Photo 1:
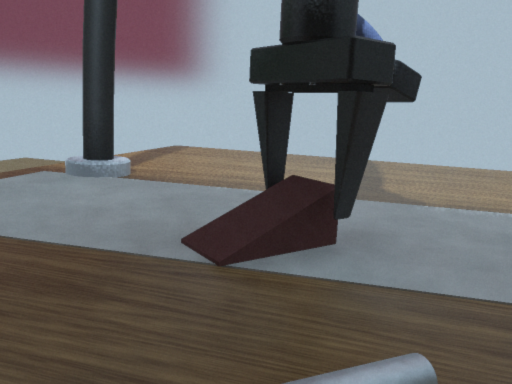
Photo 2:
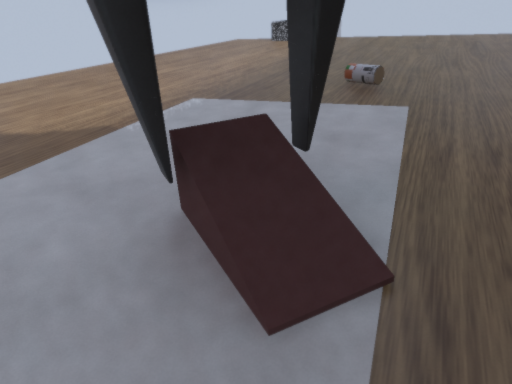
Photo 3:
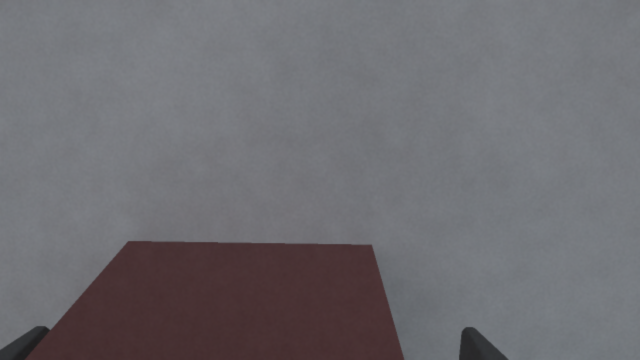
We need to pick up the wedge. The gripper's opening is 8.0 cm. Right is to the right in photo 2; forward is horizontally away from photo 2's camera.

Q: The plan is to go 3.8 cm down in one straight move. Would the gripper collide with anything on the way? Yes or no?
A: Yes
